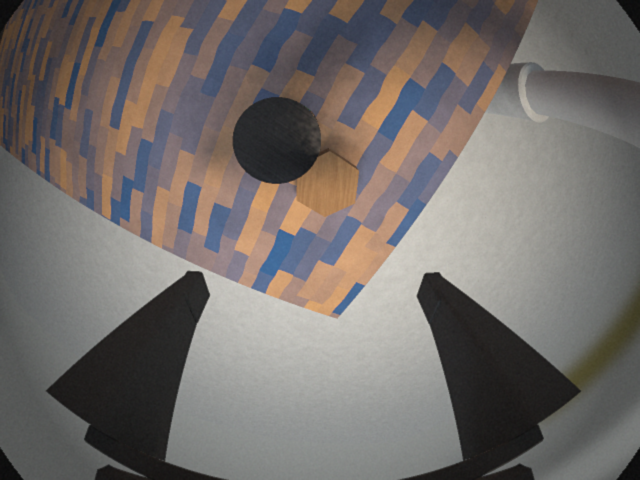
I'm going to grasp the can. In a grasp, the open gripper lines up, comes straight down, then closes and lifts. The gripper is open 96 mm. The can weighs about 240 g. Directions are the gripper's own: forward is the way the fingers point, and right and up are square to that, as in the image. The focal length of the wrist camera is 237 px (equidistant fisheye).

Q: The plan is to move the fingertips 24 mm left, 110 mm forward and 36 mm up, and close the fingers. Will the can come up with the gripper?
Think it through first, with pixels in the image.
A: Open fingertips: (226, 155) and (345, 153)
Their height above the table: 88 mm
Way in: clear.
The fingers overlap it by 46 mm from their tips.
Width at the pads: 50 mm
Once gripped, the pads press on it about 10° from head-on.
Weight: about 240 g
Center of mass: (288, 132), 15 mm horizontally from the middle of where it's gripped
The pads can hold that.
Answer: Yes.

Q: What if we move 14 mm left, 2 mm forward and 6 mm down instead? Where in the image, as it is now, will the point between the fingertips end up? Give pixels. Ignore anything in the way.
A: (281, 294)

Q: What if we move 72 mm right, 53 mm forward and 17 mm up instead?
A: (429, 207)

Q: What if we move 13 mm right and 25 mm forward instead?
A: (338, 254)

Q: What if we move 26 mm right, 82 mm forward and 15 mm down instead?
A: (348, 229)

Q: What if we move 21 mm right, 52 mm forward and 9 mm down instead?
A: (347, 241)

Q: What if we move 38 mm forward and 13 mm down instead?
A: (313, 261)

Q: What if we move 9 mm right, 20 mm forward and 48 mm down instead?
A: (328, 323)

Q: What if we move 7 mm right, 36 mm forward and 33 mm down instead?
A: (324, 288)
